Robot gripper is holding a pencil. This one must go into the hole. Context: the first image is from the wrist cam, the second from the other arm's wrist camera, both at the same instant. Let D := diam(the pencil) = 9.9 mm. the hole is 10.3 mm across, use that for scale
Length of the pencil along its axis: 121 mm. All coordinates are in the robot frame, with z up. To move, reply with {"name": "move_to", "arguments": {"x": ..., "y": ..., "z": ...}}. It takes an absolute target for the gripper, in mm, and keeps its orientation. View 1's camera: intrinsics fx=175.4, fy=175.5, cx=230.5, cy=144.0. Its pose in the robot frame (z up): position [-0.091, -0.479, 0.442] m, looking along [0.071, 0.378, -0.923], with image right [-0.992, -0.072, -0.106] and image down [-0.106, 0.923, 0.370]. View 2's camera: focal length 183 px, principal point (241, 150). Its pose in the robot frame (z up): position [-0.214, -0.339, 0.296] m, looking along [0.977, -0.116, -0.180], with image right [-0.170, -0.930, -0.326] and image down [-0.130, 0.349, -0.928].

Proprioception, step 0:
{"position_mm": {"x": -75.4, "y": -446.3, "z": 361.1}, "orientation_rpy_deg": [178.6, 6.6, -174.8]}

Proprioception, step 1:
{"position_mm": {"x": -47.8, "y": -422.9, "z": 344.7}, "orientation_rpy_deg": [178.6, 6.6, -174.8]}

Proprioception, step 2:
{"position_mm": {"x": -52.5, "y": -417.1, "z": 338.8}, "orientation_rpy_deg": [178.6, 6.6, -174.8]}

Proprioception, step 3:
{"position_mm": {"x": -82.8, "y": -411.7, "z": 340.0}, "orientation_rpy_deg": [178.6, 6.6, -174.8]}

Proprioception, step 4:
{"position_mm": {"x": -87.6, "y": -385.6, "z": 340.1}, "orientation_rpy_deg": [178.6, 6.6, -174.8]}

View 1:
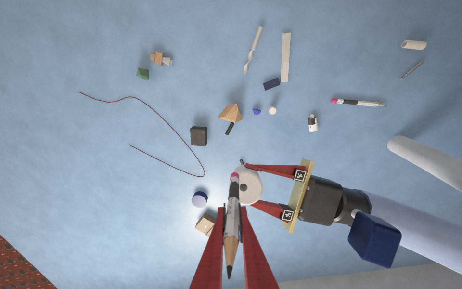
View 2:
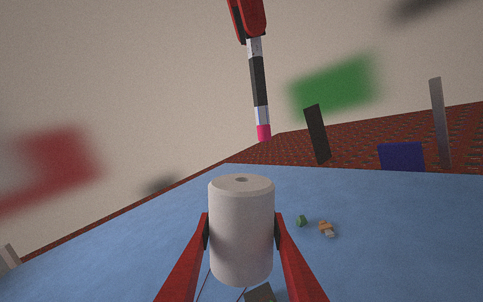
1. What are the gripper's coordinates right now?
{"x": -87.6, "y": -385.6, "z": 340.1}
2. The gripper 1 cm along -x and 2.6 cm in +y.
{"name": "move_to", "arguments": {"x": -97.6, "y": -359.6, "z": 340.1}}
